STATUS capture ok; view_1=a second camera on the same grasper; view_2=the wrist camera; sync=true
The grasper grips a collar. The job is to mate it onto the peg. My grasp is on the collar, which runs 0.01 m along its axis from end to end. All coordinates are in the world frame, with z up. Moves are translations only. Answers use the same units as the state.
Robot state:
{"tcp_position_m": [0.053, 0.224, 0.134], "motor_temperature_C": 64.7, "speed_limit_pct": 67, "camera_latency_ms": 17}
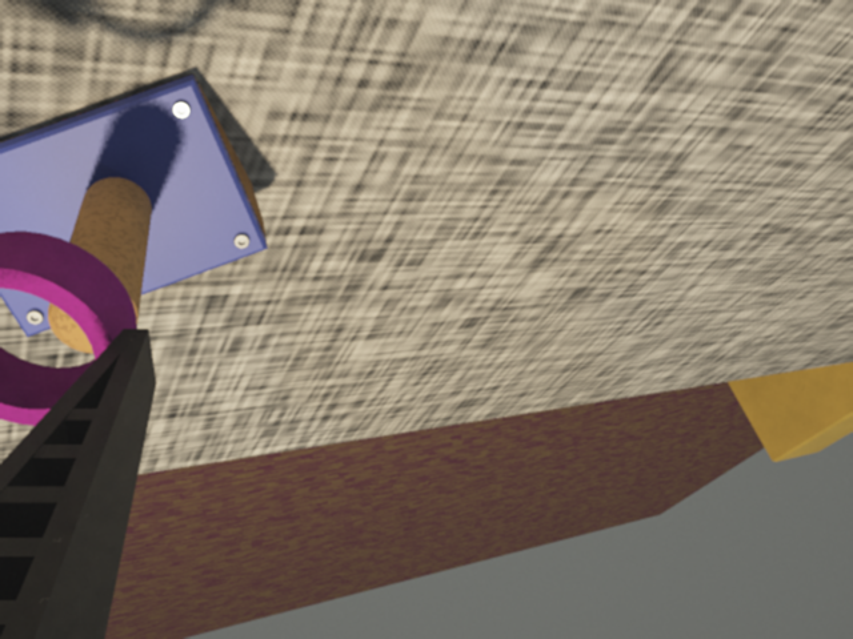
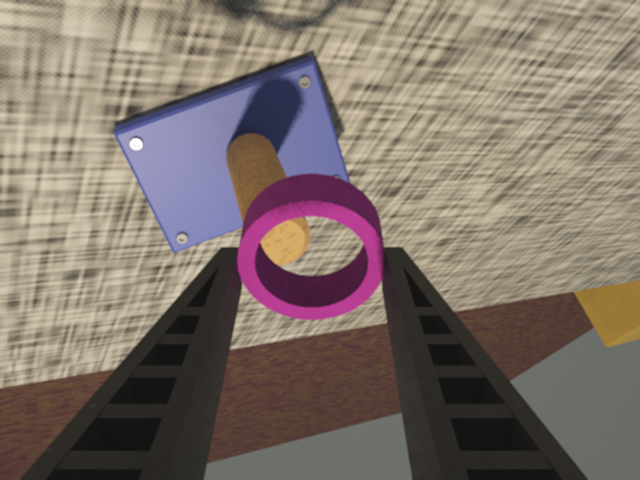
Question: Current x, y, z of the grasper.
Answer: [0.053, 0.224, 0.134]
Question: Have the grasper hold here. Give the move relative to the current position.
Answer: [0.000, 0.000, 0.000]
